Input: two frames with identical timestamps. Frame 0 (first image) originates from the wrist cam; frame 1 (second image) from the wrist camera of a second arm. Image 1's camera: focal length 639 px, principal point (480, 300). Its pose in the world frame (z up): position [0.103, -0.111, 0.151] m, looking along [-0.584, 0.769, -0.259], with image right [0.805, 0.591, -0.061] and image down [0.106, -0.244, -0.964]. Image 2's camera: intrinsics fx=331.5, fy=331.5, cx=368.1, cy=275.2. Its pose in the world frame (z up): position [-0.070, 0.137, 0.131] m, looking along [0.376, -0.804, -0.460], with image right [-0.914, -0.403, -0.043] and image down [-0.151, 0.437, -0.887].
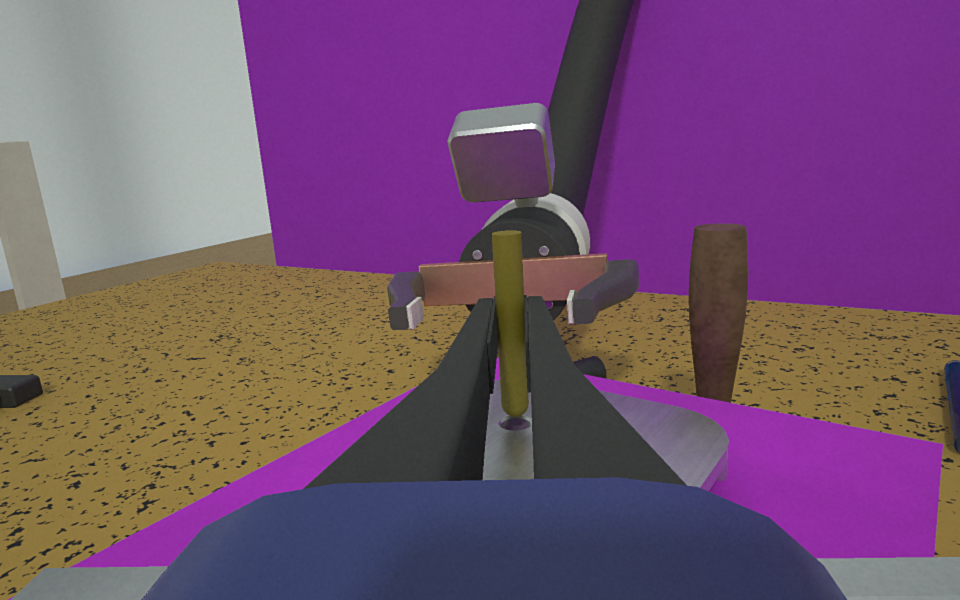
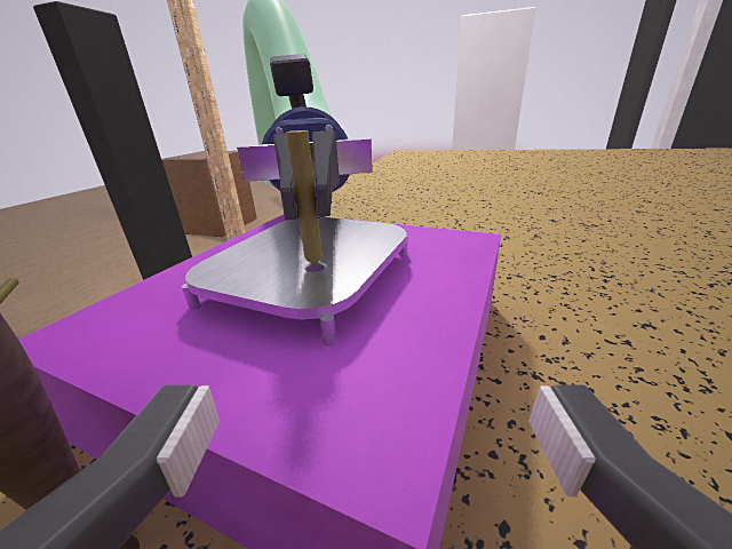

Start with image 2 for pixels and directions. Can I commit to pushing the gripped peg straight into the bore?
Yes. It's lined up and straight, so push it straight in.
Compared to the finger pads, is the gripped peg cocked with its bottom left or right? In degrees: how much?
0.0°
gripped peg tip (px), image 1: (515, 415)
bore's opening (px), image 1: (515, 422)
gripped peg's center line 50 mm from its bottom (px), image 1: (507, 243)
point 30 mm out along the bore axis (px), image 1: (510, 323)
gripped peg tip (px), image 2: (314, 262)
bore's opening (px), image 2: (315, 266)
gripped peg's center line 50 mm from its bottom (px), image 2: (298, 139)
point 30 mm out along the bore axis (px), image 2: (306, 199)
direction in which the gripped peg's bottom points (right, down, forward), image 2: [0.04, 0.88, 0.46]
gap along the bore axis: 2.2 mm
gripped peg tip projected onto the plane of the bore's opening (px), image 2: (314, 266)
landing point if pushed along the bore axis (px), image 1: (516, 422)
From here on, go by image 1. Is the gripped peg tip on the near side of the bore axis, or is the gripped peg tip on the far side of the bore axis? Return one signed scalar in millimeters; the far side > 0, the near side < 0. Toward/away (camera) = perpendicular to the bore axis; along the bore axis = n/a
0.0
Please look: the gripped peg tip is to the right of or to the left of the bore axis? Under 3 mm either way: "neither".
neither
